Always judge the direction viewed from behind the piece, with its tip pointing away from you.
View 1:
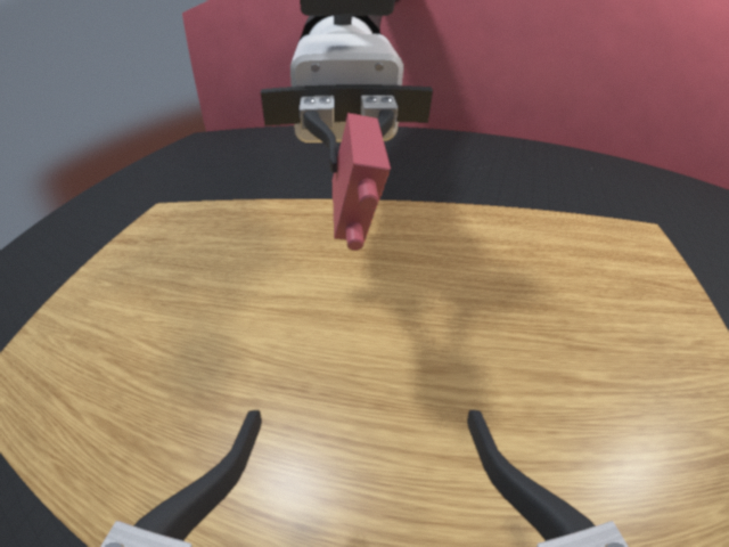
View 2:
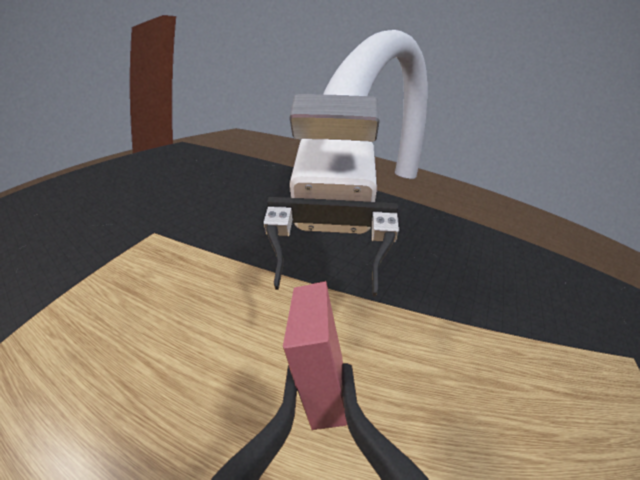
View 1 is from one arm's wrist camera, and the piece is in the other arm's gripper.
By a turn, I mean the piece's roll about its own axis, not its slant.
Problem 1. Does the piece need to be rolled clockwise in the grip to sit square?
yes

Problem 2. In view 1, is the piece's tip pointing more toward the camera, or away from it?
toward

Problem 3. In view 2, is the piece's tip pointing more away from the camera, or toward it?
away

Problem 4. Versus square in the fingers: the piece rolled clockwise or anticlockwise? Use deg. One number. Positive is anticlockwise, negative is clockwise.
11.6
